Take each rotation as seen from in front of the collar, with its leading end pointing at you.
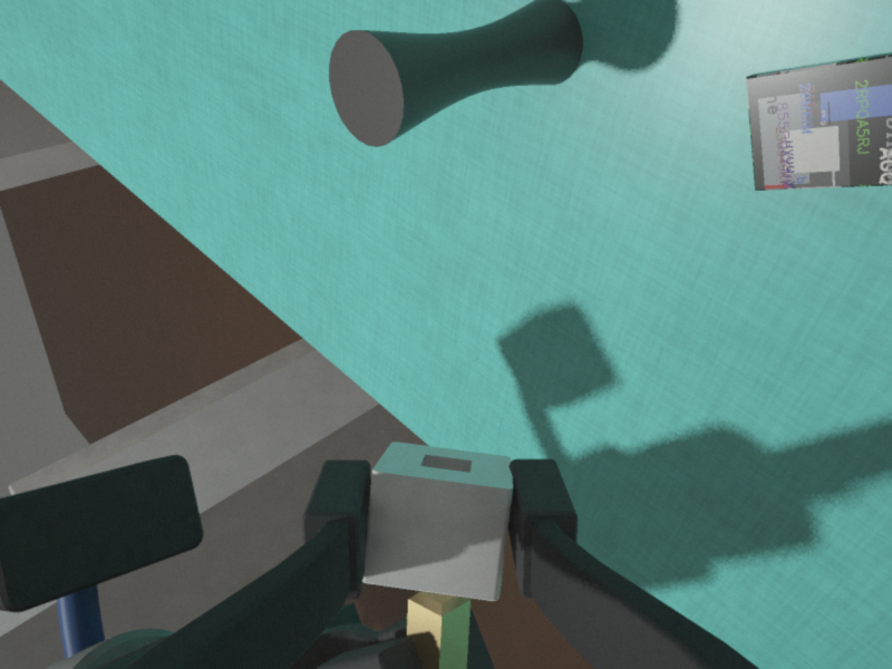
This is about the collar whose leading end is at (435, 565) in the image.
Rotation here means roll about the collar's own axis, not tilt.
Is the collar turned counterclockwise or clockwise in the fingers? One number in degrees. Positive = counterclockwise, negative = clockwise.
+5
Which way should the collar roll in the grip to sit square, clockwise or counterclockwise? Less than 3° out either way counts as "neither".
clockwise
